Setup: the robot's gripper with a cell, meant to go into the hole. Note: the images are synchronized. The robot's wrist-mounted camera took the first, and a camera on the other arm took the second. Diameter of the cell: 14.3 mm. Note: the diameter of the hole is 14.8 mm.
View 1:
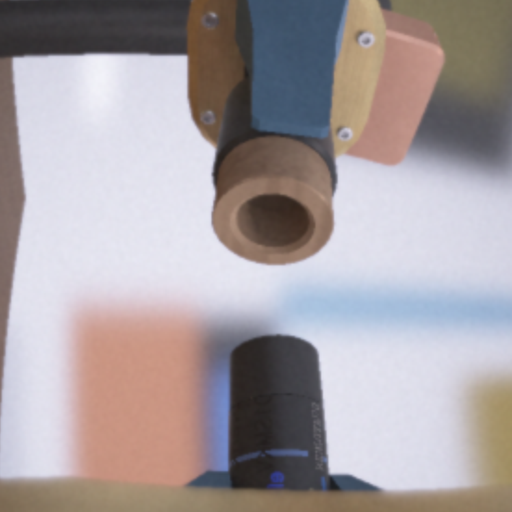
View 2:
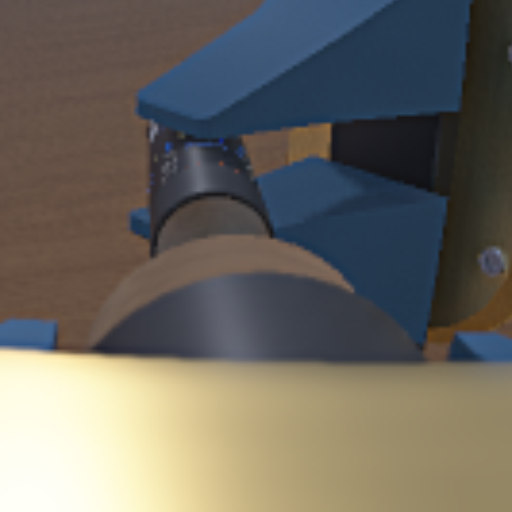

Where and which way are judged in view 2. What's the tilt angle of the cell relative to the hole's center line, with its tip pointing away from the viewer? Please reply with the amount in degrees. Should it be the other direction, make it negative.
5

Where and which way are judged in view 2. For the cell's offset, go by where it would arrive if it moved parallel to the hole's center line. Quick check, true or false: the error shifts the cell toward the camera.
True

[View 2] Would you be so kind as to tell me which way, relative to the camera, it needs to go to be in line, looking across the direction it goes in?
Away from the camera
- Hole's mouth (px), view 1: [272, 225]
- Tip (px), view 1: [273, 357]
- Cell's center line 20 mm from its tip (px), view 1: [278, 479]
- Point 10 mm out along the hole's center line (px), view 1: [270, 262]
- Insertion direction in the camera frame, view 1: [0.14, -0.83, 0.54]
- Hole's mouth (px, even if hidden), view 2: [230, 374]
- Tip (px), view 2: [213, 251]
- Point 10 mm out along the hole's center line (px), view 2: [219, 331]
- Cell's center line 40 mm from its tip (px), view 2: [195, 148]
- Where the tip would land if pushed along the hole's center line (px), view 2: [244, 359]
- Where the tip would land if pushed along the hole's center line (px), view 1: [280, 222]

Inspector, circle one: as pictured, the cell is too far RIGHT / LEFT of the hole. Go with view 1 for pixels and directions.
Right

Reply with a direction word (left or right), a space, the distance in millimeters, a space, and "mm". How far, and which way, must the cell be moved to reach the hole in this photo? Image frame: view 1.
left 1.6 mm
